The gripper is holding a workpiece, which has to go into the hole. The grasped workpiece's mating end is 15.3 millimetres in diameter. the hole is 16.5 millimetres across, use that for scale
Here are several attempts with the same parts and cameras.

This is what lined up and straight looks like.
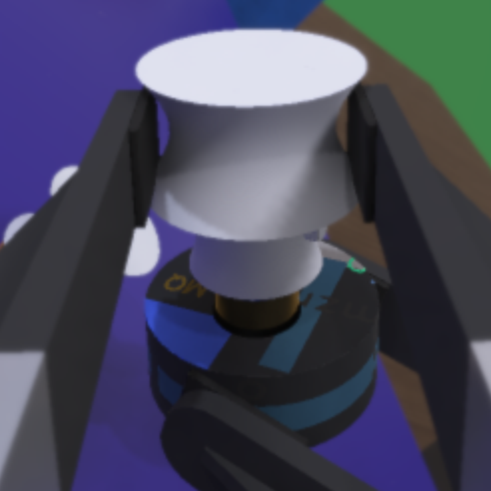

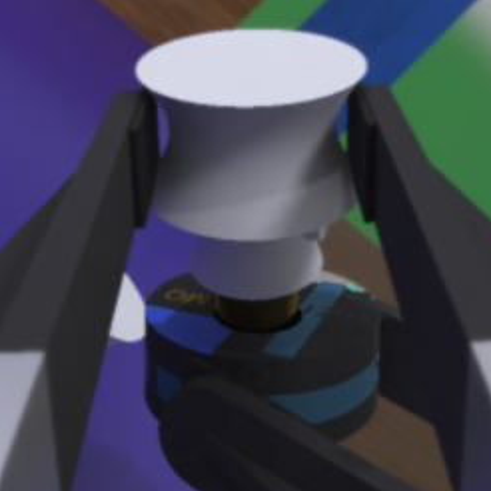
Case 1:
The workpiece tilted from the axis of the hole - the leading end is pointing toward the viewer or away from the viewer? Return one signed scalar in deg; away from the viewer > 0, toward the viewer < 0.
13
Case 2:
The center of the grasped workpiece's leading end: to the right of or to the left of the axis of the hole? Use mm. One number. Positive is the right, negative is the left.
-0.3
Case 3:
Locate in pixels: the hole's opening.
x=258, y=313
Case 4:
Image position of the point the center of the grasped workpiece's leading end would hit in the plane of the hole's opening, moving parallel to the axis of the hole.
x=256, y=313

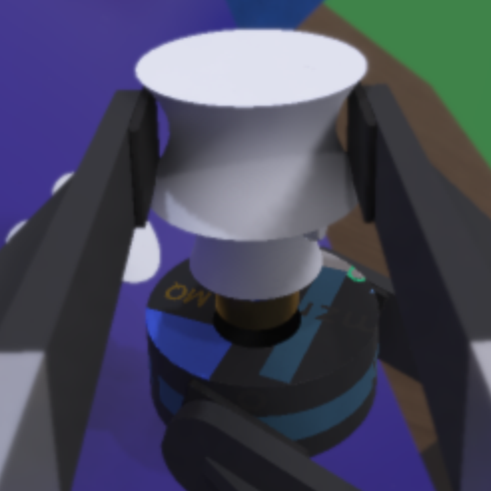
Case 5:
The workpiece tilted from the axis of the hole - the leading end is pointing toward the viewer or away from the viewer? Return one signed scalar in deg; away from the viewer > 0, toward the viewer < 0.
0
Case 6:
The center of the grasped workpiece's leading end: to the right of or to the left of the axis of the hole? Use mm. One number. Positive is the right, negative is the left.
0.0
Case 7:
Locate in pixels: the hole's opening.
x=257, y=318
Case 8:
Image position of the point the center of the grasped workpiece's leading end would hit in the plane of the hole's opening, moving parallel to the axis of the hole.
x=257, y=318

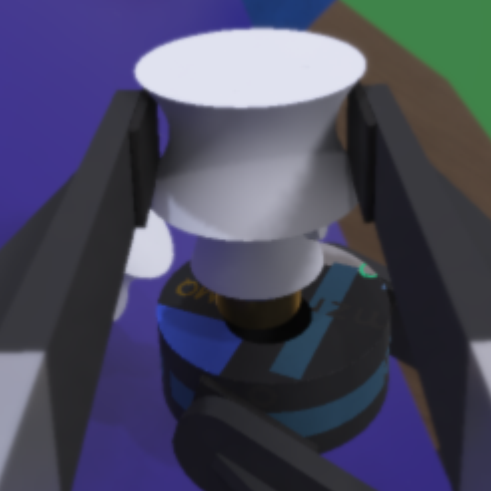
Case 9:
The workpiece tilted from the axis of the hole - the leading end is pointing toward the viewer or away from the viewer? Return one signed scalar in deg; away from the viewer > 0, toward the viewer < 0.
0
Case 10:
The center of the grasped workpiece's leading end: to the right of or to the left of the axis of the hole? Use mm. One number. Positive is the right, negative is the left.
-1.7
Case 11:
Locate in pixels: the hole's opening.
x=268, y=314
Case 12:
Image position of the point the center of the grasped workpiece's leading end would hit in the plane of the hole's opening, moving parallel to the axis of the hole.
x=259, y=314

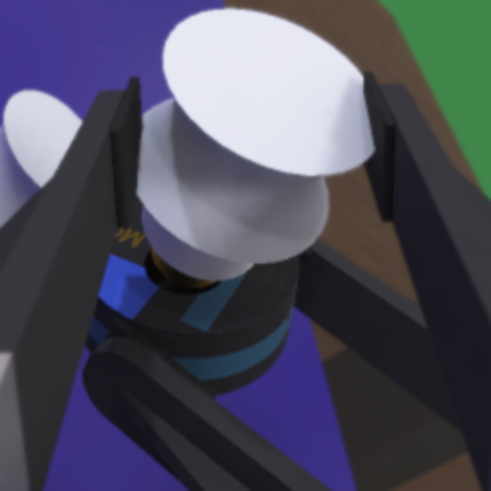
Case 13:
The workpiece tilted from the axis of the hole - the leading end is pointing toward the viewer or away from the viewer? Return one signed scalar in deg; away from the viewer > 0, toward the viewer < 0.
13
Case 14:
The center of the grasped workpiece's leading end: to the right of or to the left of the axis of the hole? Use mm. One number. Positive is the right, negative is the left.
0.2
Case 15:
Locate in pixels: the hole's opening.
x=185, y=265
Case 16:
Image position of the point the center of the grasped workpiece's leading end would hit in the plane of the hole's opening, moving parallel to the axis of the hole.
x=186, y=264

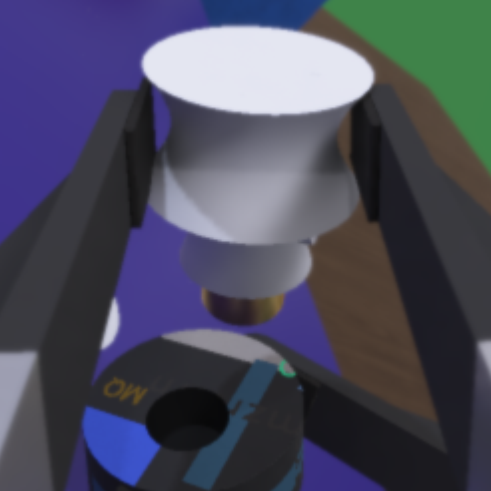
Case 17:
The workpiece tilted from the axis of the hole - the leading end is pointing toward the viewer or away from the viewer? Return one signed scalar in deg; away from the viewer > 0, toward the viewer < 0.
3
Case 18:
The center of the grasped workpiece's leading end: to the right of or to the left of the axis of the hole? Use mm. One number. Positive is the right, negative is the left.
11.4
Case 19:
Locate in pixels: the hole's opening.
x=187, y=417
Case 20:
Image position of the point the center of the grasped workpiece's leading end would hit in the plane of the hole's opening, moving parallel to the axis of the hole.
x=245, y=418

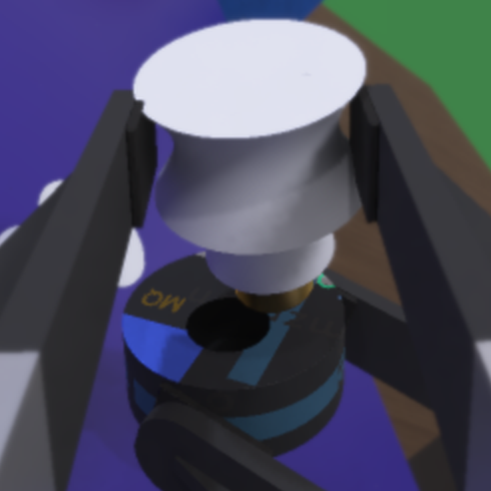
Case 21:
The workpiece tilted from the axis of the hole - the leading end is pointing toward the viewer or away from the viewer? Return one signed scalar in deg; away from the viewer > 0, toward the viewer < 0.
10
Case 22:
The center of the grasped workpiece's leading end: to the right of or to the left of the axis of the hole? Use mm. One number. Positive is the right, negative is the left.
9.0
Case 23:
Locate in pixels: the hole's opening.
x=228, y=323
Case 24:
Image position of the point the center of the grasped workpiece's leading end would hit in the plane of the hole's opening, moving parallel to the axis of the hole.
x=274, y=321

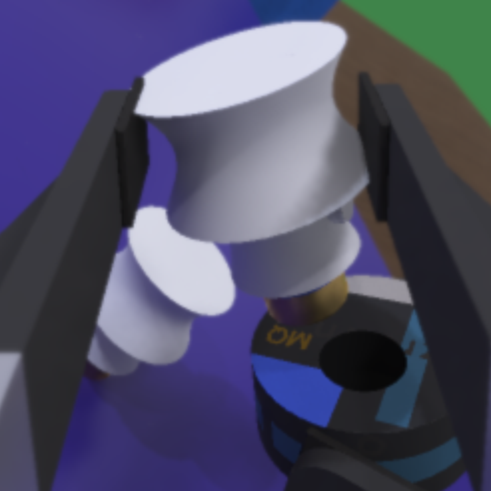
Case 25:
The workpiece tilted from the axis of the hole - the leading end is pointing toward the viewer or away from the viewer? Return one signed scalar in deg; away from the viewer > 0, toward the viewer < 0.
-1
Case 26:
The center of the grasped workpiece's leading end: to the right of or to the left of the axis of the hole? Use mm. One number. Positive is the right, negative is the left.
-9.4
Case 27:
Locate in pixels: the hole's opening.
x=362, y=359
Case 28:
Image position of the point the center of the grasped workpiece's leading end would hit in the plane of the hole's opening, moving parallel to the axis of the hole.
x=312, y=363
